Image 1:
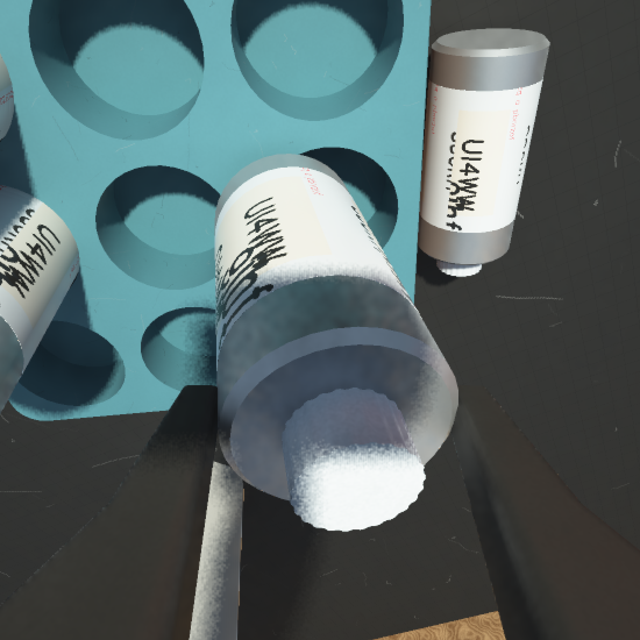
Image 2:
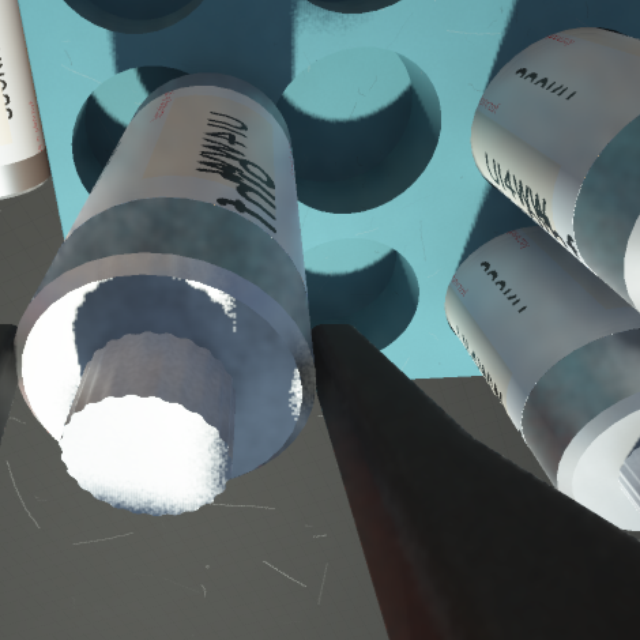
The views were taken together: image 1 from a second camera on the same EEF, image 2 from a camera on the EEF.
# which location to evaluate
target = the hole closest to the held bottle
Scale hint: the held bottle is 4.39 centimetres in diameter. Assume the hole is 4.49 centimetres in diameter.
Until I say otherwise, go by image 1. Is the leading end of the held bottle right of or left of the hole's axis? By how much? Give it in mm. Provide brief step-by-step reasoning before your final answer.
Leading end at (284, 220), hole at (328, 216)
Gap along the axis ≈ 2.3 mm
Pushed straight in, it lands at (284, 217)
Its miss has a component of 44.0 px left
Scale that way ≈ 3.12 px/mm
Offset = 44.0 / 3.12 = 14.1 mm
Final answer: left, 14.1 mm
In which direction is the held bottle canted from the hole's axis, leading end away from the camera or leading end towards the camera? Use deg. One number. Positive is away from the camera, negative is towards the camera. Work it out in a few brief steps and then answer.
Leading end at (284, 220)
50 mm back along its center line: (308, 307)
If it were straight, that would be at (287, 315)
The difference has a component of 5.5 px towards the camera
At about 3.33 px/mm, that's 5.5 / 3.33 = 1.7 mm
Its rear end leans asin(1.7 / 50) = 2° that way, so its leading end points away from the camera
Final answer: 2
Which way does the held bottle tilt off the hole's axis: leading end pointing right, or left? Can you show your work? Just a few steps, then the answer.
Leading end at (284, 220)
50 mm back along its center line: (308, 307)
If it were straight, that would be at (287, 315)
The difference has a component of 21.3 px right
At about 4.13 px/mm, that's 21.3 / 4.13 = 5.2 mm
Its rear end leans asin(5.2 / 50) = 6° that way, so its leading end points left
Final answer: left
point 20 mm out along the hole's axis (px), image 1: (333, 247)
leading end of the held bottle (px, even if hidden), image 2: (207, 154)
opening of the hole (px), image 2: (154, 151)
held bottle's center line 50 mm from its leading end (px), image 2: (188, 248)
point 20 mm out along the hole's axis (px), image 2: (150, 178)
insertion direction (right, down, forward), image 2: [0.03, -0.49, 0.87]
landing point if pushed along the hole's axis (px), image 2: (207, 151)
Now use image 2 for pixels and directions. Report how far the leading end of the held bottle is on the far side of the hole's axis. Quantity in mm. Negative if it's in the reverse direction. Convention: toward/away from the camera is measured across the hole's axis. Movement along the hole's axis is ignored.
-0.6
